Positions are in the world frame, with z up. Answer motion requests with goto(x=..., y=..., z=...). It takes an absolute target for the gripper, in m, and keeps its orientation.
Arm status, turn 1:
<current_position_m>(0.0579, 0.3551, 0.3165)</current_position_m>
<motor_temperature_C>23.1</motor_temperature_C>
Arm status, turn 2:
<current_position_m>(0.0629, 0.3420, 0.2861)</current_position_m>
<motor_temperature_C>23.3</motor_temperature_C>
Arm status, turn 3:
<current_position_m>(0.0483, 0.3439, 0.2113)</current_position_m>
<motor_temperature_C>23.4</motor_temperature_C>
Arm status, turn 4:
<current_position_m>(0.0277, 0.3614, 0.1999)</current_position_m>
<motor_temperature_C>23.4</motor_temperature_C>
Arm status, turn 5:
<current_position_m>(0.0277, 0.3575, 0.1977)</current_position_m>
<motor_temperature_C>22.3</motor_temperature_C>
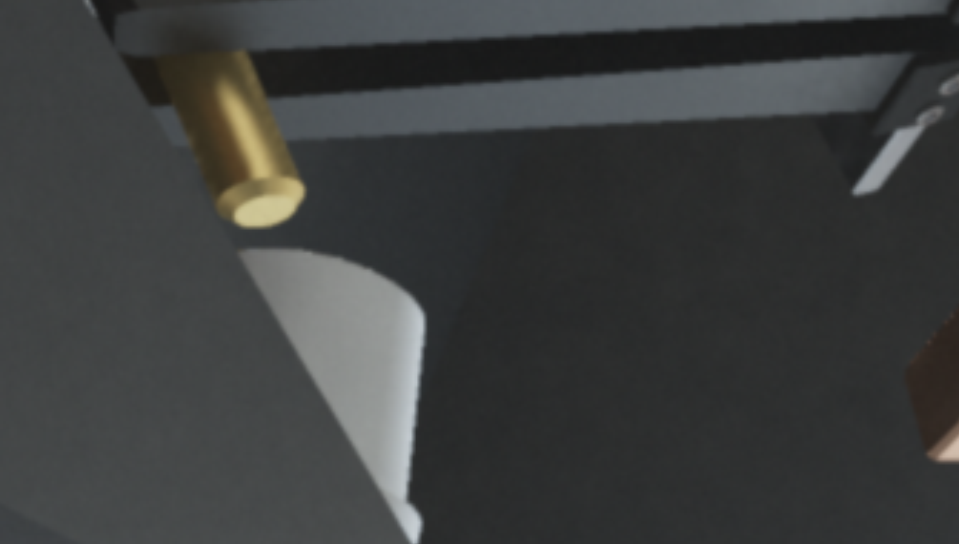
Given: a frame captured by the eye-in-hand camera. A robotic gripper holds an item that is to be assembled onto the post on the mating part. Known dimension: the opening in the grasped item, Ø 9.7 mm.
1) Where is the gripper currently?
(0.0277, 0.3575, 0.1977)
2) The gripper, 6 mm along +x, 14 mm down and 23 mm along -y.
goto(x=0.0337, y=0.3345, z=0.1837)
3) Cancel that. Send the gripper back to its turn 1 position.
goto(x=0.0579, y=0.3551, z=0.3165)
